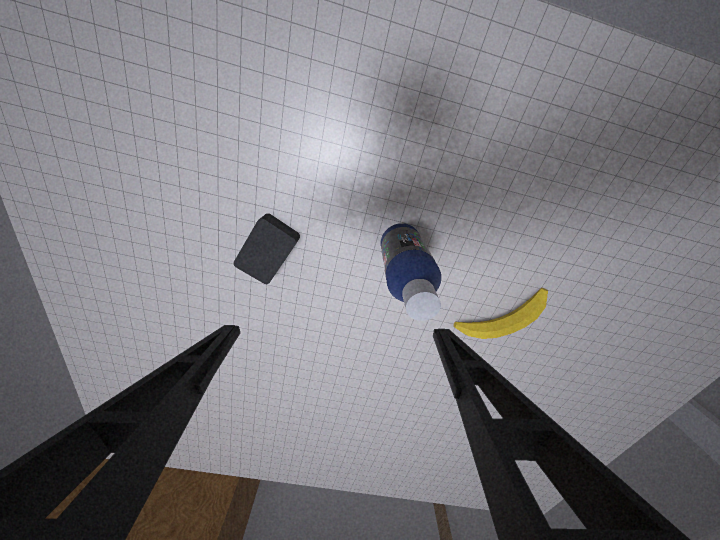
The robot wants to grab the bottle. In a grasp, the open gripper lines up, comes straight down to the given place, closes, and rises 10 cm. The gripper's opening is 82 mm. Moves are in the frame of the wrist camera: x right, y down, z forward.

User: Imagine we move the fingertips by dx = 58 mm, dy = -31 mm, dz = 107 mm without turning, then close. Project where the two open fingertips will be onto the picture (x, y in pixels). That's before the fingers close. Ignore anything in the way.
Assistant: (368, 262) and (466, 264)

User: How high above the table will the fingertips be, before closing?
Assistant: 118 mm

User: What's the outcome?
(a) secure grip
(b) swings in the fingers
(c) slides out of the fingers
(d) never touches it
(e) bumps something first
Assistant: d
